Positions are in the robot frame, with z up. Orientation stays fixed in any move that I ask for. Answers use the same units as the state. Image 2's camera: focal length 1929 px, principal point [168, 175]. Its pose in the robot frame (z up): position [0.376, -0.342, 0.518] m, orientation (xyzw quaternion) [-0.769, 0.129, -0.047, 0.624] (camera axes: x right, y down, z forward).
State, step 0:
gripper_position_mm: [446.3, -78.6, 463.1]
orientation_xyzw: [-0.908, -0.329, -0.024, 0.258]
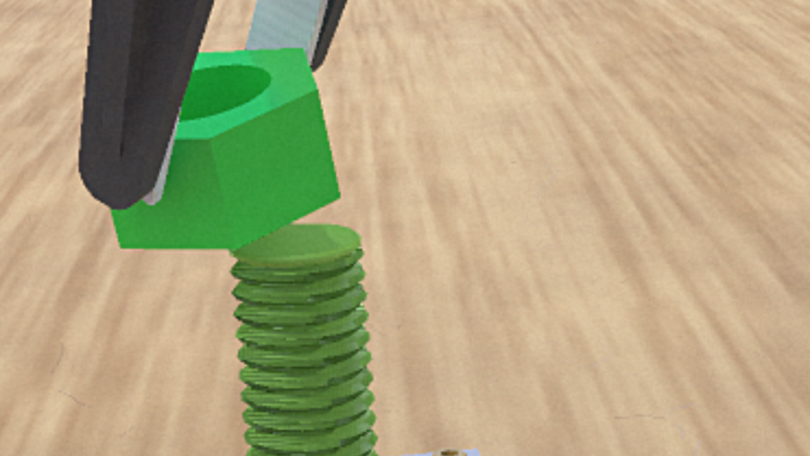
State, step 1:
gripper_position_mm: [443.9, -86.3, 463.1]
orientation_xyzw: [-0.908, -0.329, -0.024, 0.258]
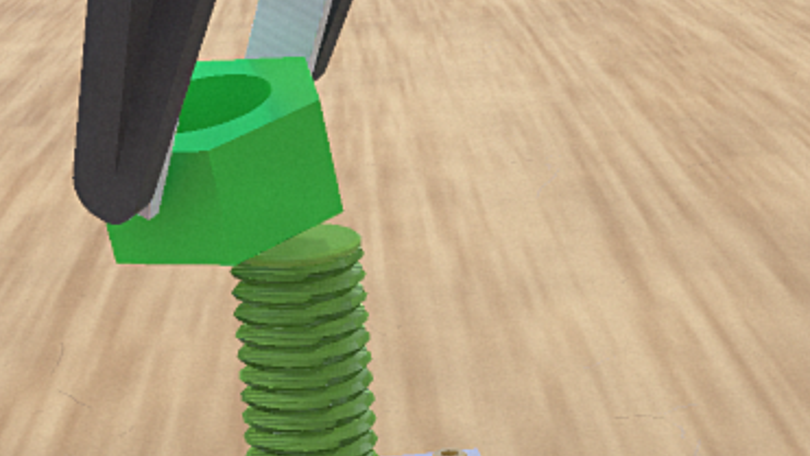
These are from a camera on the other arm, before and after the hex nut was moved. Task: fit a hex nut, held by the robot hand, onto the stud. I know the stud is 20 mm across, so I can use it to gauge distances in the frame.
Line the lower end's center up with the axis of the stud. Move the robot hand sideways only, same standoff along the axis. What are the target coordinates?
[454.9, -83.3, 463.1]
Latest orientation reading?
[-0.908, -0.329, -0.024, 0.258]
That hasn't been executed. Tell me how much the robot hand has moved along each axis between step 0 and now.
[-2.4, -7.7, 0.0]
